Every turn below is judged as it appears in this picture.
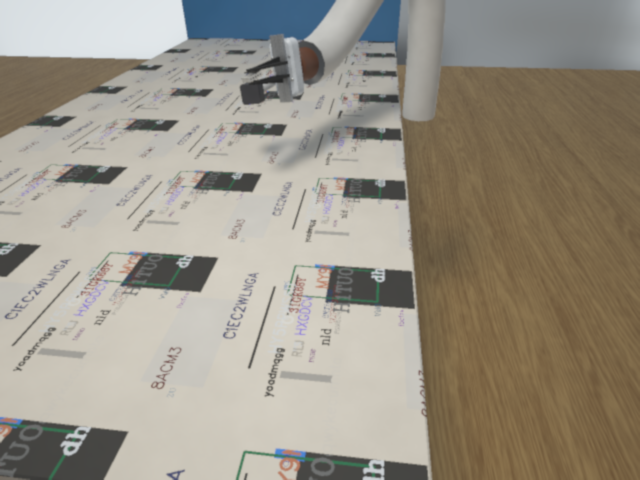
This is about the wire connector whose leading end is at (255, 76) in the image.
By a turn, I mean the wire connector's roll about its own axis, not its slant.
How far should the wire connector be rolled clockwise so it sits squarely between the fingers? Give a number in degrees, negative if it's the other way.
+15
